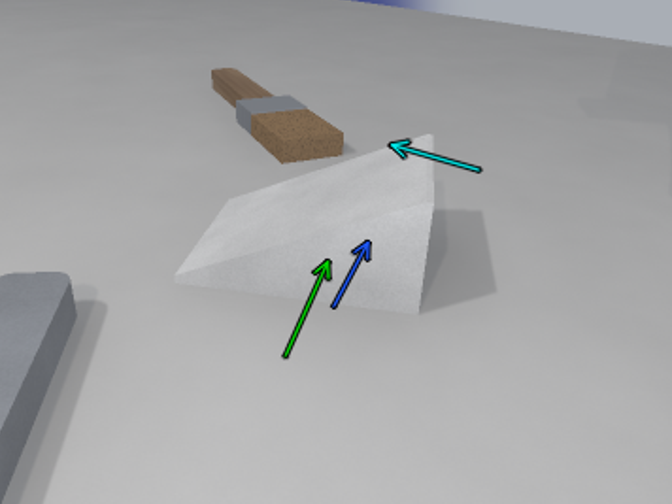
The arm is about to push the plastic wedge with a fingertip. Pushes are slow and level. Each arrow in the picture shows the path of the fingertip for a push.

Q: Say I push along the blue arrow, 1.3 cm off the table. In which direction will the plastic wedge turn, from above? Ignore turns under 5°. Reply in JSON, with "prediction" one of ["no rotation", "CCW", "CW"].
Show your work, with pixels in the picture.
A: The push goes from (333, 306) to (367, 242).
In the picture, it goes mostly up.
The center of mass is at (342, 223).
The push's line passes right of the center of mass.
Pushing up, right of the center of mass, turns it counterclockwise.
Answer: {"prediction": "CCW"}
